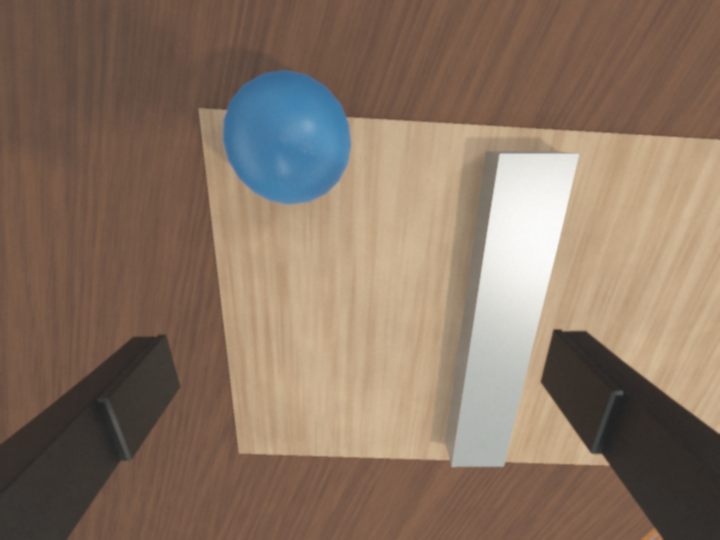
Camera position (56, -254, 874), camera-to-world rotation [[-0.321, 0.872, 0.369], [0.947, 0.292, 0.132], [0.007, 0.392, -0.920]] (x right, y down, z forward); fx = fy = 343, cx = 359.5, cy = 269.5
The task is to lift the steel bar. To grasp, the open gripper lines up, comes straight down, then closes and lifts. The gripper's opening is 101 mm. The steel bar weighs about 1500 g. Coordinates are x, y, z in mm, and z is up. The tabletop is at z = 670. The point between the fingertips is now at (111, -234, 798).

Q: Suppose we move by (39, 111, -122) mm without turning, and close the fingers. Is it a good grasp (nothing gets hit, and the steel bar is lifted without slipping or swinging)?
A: Yes

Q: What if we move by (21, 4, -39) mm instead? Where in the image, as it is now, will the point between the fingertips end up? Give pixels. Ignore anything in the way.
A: (352, 340)

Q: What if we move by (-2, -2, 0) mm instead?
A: (354, 351)

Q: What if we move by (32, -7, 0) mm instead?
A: (304, 435)

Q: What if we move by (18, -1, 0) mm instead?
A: (335, 405)

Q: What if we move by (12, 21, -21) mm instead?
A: (404, 361)

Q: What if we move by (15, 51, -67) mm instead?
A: (449, 321)

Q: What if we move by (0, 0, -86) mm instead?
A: (358, 250)

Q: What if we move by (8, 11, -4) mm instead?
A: (387, 382)
